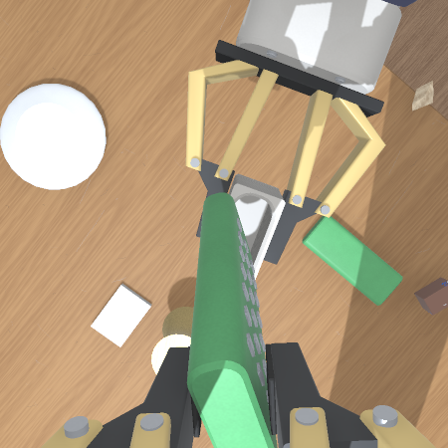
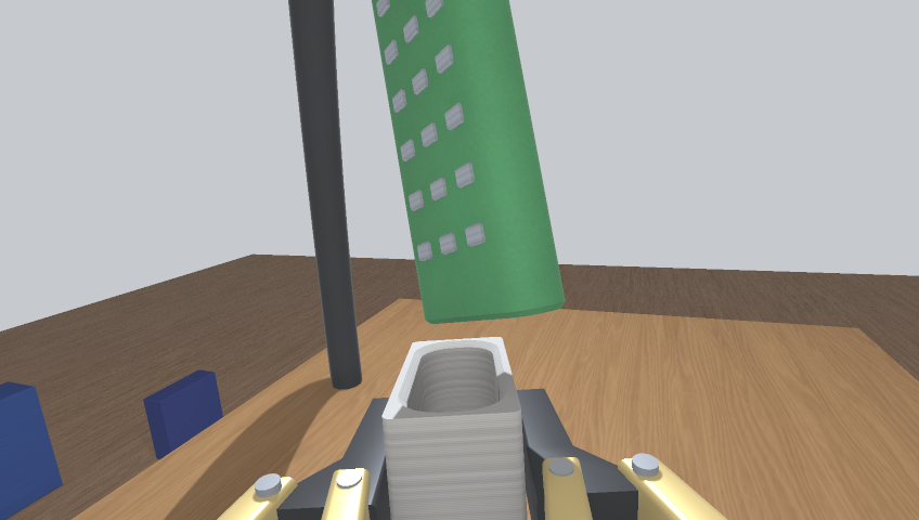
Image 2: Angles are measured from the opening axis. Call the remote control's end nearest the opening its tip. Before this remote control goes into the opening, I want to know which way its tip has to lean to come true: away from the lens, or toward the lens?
Away from the lens

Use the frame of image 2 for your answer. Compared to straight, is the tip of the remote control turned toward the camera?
Yes

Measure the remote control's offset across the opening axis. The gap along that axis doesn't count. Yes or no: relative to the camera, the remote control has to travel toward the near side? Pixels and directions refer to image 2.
No

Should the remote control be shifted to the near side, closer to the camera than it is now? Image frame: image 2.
No

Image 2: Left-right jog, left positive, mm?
8 mm

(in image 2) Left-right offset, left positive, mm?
-8 mm

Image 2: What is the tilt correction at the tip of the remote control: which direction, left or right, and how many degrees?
Left, 6°
